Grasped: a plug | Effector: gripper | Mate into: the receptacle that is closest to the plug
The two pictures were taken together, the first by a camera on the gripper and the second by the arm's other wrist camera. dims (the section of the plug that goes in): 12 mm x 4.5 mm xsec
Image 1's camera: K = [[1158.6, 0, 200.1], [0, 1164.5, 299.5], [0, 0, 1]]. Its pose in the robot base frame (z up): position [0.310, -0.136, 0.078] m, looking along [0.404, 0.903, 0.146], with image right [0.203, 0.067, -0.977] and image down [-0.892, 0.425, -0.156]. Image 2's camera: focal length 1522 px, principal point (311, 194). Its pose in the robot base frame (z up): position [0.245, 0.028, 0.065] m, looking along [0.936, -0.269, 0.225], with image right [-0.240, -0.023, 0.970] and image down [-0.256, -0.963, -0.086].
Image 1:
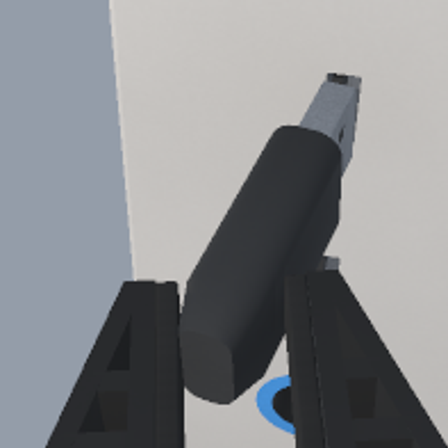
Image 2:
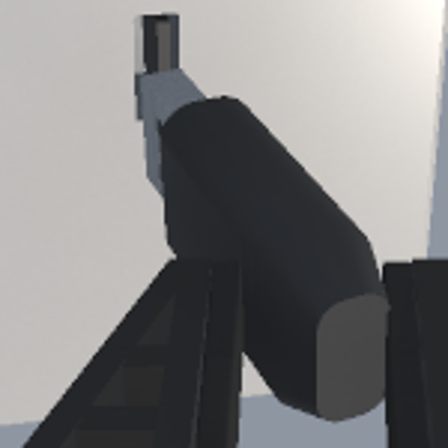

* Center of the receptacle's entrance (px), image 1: (340, 109)
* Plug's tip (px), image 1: (338, 119)
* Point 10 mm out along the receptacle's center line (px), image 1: (330, 159)
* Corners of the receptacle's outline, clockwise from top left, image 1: (326, 72), (361, 76), (353, 145), (320, 140)
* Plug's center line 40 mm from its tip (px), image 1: (220, 341)
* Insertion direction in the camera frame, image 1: [0.21, -0.76, 0.62]
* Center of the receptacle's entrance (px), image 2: (156, 68)
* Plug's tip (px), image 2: (163, 123)
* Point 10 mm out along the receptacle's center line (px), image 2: (172, 110)
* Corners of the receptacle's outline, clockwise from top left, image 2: (133, 15), (178, 13), (179, 118), (135, 121)
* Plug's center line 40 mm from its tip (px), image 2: (330, 331)
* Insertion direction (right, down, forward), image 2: [-0.24, -0.49, 0.84]
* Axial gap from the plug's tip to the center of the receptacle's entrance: 0.0059 m
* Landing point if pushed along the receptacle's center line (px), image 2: (154, 98)
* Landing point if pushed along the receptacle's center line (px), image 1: (344, 90)
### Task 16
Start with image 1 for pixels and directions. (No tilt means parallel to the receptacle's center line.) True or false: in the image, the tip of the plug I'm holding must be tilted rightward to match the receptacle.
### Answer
False
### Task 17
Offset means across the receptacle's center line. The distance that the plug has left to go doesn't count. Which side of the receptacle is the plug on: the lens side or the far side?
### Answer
the lens side
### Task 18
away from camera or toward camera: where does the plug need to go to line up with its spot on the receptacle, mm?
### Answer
away from camera, 3.5 mm
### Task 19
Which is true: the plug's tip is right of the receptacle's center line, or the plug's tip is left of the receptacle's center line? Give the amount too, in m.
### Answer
0.0000 m
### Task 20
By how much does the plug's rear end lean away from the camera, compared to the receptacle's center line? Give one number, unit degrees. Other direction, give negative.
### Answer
+1
